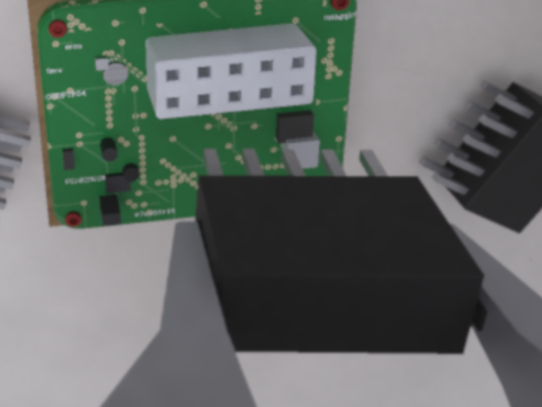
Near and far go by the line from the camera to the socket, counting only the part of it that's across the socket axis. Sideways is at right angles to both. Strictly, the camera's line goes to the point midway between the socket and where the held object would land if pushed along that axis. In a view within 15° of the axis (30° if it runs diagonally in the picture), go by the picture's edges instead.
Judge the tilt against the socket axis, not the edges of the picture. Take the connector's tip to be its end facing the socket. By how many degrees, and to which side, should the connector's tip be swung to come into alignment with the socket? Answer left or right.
4.6 degrees, left
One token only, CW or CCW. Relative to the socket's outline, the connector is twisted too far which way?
CW
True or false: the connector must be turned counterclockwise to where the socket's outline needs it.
True
